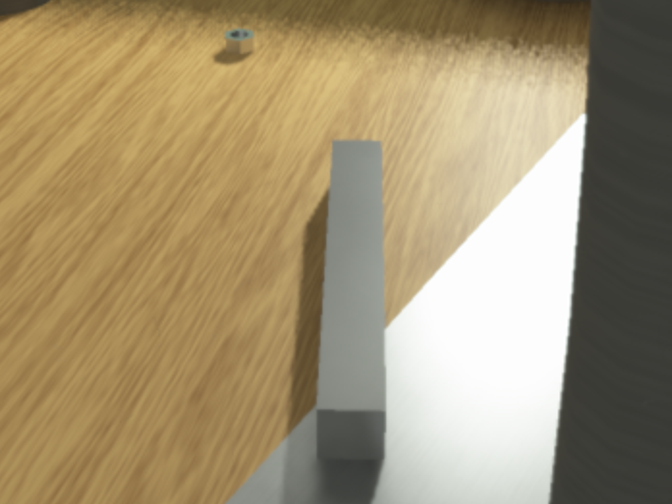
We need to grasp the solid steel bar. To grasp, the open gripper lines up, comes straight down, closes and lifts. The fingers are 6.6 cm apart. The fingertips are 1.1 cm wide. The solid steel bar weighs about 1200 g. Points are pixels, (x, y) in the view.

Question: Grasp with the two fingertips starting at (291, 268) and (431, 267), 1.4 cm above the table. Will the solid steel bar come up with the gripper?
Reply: Yes.
